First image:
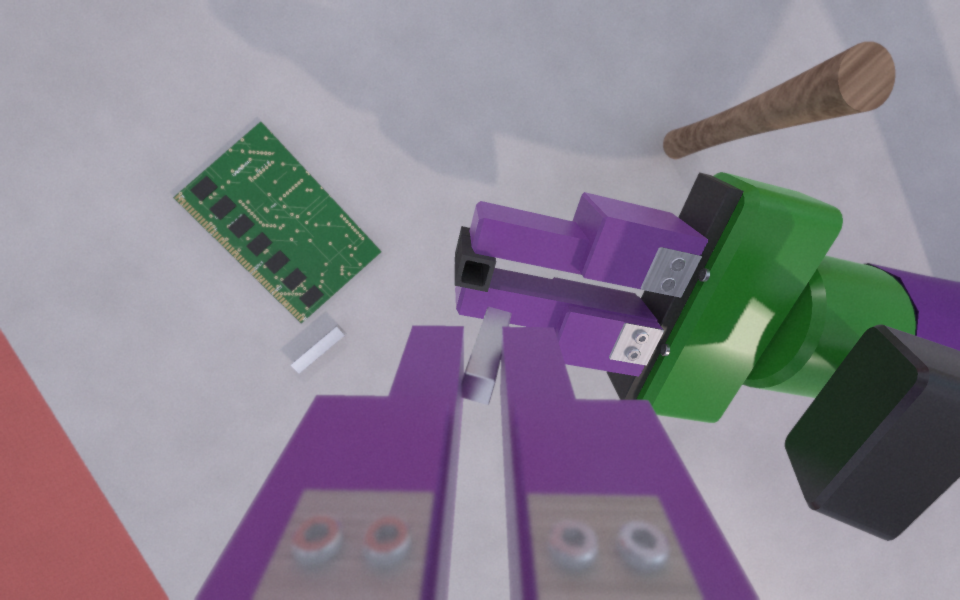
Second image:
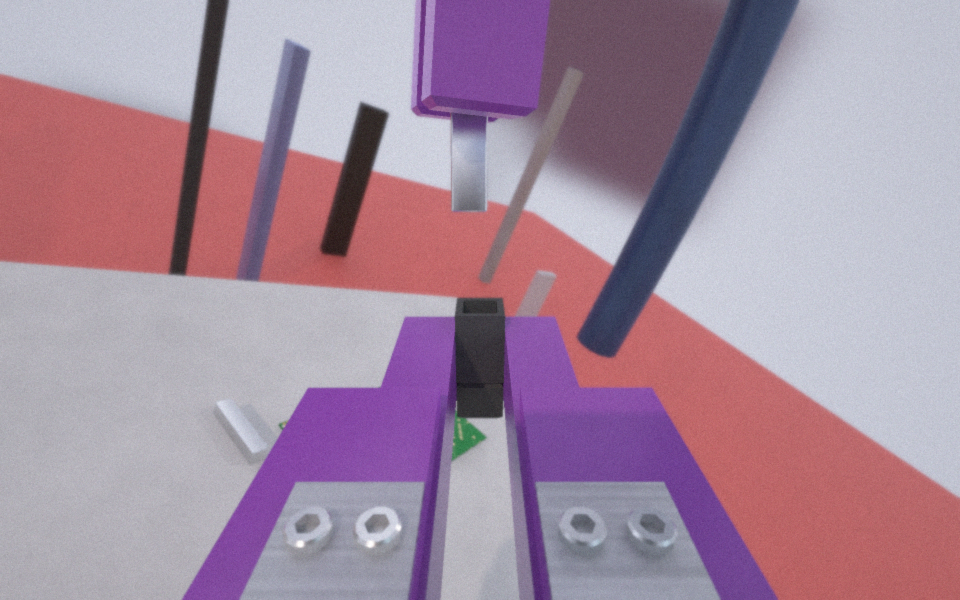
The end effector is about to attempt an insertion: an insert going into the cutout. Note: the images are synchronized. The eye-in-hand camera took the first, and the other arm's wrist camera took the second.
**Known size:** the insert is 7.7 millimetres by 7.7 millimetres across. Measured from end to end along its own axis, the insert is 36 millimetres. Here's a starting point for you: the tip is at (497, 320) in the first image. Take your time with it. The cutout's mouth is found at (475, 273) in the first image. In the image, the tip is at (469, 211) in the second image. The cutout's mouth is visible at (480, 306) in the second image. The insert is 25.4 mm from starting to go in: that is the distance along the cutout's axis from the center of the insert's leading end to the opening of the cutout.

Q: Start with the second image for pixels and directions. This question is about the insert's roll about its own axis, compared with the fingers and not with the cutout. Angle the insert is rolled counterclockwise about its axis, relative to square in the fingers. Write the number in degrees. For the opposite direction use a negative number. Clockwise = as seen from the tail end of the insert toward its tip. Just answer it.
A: -12
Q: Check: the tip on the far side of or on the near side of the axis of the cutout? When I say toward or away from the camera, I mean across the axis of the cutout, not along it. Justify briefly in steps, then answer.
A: The second image: tip at (469, 211), cutout at (480, 306)
The first image: tip at (497, 320), cutout at (475, 273)
Let g be the gap along the axis, d the offset away from the second image's camera, and s the offset to the right in the second image
s ≈ -2.5 mm
In the second image it looks 20.8 mm out along the axis: 0.92 g + 0.39 d = 20.8
In the first image it looks 5.6 mm across the axis (right is positive): -0.96 d + 0.29 s = 5.6
Solving: g = 25.4 mm, d = -6.6 mm
Answer: Near side
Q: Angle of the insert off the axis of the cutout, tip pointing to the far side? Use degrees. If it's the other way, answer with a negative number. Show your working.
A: Tip at (469, 211)
10 mm back along its center line: (469, 165)
If it were straight, that would be at (468, 165)
The difference has a component of 1.0 px to the far side
At about 0.48 px/mm, that's 1.0 / 0.48 = 2.1 mm
Its tail end leans asin(2.1 / 10) = 12° that way, so its tip points to the near side
Answer: -12
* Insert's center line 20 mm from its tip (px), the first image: (486, 354)
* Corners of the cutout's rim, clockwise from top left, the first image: (465, 260), (490, 265), (484, 287), (460, 282)
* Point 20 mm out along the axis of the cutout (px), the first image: (477, 301)
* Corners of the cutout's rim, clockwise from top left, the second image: (463, 299), (496, 299), (497, 313), (462, 313)
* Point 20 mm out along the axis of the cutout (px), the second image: (480, 228)
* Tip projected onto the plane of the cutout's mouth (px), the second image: (470, 316)
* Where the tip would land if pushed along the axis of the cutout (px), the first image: (491, 283)
